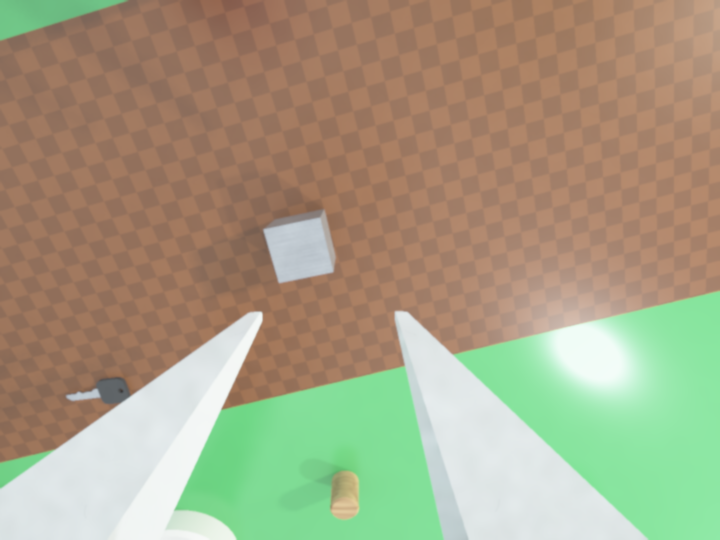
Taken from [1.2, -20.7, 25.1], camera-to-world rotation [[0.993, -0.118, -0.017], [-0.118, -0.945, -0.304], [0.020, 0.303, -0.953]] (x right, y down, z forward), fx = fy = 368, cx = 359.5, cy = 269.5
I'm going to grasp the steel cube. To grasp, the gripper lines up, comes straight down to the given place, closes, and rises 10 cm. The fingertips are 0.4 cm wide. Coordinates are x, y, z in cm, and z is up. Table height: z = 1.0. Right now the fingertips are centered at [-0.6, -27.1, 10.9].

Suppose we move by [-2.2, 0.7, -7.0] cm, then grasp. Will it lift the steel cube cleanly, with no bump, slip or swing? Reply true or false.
true

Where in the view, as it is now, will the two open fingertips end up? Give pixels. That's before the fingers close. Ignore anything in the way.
[251, 260] and [345, 260]

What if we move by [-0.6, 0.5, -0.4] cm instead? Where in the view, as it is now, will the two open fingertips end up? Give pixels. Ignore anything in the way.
[247, 303] and [378, 303]

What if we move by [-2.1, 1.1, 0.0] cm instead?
[205, 296] and [341, 296]

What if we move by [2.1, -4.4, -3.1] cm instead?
[329, 361] and [433, 361]

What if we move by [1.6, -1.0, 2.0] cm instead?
[296, 358] and [445, 357]

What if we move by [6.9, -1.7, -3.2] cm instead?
[415, 304] and [523, 303]

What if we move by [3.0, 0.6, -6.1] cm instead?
[336, 254] and [434, 254]

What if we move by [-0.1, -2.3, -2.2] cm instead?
[279, 338] and [392, 338]

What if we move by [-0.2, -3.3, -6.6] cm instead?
[294, 319] and [384, 318]
